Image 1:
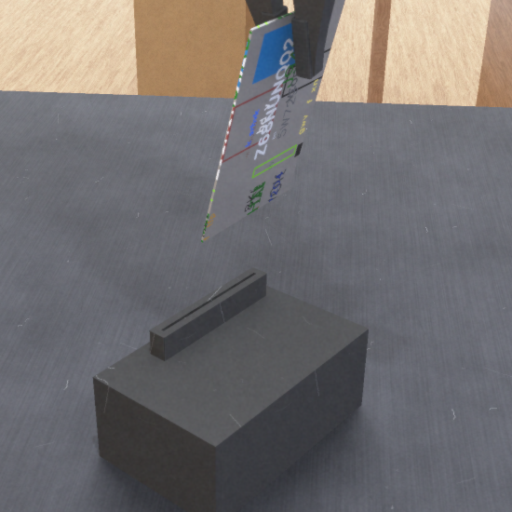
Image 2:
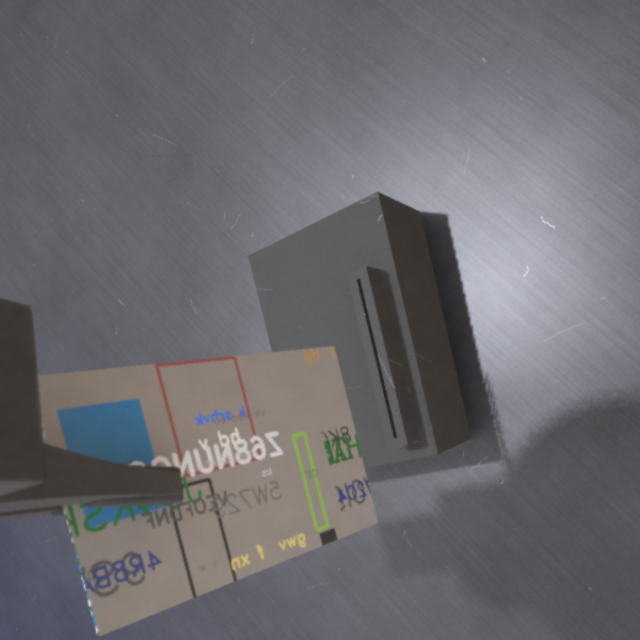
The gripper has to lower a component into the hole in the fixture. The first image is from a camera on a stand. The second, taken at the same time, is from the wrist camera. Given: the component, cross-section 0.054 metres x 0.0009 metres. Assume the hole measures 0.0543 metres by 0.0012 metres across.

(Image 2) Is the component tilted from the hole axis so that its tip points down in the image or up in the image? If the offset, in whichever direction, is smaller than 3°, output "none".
none

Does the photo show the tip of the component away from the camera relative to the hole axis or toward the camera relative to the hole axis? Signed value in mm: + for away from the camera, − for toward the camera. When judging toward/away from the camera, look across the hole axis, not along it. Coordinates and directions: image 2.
-2.6

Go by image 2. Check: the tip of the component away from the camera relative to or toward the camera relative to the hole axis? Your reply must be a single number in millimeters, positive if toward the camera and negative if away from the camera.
2.6

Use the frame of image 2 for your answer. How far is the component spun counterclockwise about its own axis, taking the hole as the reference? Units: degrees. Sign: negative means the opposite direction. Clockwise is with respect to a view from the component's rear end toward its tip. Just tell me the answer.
2

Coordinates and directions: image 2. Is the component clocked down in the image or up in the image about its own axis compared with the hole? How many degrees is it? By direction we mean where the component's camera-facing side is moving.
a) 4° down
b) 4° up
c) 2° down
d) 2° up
d

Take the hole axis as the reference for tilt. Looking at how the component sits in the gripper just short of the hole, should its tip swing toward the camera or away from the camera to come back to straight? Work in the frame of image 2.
Its tip should swing 15° away from the camera.

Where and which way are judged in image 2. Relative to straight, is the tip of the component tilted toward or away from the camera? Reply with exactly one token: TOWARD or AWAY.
TOWARD
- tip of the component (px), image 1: (246, 214)
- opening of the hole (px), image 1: (210, 300)
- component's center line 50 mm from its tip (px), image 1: (276, 103)
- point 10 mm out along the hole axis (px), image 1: (210, 278)
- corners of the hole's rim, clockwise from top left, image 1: (163, 328), (252, 273), (254, 274), (165, 329)
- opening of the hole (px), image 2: (377, 359)
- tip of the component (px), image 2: (355, 435)
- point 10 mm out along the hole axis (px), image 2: (363, 360)
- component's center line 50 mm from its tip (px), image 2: (213, 470)
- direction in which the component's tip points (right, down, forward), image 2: [0.74, -0.21, 0.64]
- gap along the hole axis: 27.8 mm
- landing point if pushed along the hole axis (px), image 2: (394, 423)
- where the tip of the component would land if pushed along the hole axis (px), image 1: (245, 277)
